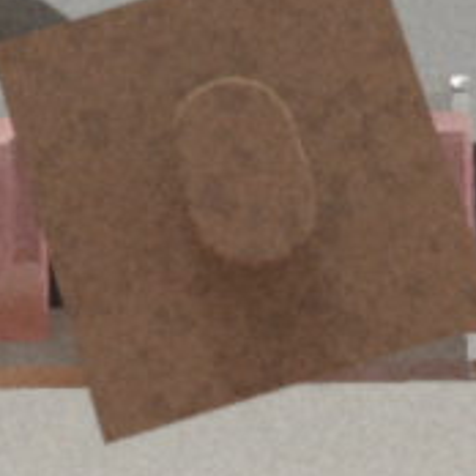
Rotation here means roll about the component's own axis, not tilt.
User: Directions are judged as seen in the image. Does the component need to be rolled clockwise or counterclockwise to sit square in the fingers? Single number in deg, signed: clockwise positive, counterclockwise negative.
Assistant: 16
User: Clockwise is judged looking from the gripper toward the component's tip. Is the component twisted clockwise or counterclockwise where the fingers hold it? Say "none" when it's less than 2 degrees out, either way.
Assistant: Clockwise
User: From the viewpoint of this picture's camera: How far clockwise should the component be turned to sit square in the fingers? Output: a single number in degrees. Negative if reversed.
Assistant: 16
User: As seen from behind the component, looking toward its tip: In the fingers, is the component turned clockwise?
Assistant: Yes
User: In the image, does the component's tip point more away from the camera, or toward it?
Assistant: Toward
